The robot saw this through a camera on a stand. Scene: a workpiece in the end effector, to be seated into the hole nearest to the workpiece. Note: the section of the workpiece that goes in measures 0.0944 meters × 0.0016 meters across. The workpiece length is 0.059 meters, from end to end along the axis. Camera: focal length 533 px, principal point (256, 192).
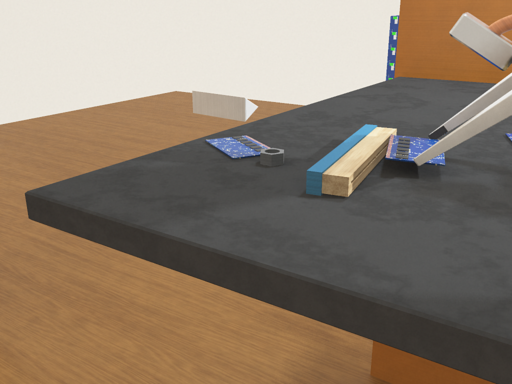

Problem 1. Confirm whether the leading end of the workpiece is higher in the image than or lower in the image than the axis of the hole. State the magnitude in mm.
0.2 mm higher
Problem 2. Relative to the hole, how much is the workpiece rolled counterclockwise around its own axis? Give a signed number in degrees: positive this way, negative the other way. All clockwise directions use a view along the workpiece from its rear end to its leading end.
1.5
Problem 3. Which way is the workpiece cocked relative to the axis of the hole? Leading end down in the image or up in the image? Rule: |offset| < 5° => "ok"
ok
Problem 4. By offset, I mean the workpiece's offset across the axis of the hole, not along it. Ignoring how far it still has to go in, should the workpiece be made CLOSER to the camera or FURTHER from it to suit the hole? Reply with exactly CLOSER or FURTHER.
FURTHER
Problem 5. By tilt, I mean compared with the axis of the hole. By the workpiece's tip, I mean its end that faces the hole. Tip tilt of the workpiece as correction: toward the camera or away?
As correction, the tip should be tilted 9.1° away from the camera.
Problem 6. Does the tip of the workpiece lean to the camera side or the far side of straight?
It leans to the camera side, by 9.1°.
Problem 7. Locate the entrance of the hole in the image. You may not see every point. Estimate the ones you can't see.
(385, 146)
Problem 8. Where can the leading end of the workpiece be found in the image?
(388, 146)
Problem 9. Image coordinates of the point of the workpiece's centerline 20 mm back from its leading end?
(406, 148)
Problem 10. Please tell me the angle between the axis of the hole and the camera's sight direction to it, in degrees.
79.2
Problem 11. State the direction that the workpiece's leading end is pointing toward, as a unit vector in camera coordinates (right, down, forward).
[-0.96, -0.13, 0.25]
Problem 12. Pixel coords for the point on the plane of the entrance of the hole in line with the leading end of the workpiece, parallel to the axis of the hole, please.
(381, 145)
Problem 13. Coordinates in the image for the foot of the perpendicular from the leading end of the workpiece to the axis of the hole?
(392, 146)
